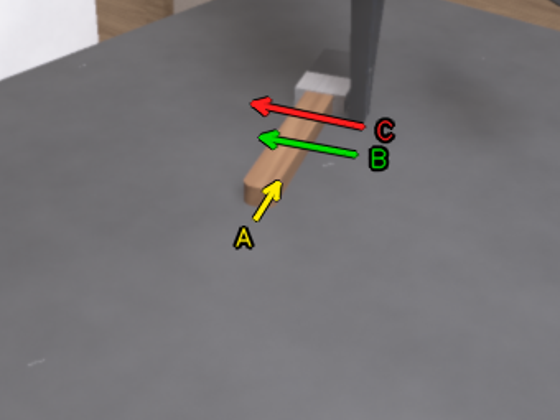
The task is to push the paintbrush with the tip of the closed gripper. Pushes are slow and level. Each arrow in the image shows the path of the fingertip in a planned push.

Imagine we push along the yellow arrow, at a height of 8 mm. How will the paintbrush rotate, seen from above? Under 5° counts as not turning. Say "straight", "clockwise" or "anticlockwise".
straight
